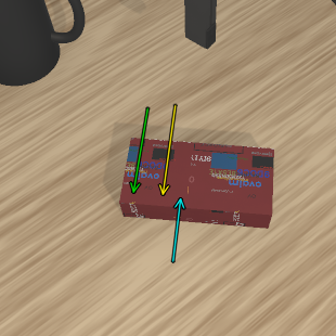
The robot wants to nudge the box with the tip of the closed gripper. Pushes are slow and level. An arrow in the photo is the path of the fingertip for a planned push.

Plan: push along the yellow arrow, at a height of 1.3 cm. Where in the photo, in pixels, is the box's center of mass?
[198, 182]

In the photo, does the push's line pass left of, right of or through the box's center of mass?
Left of it

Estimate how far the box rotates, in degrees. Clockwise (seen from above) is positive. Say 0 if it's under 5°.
-38
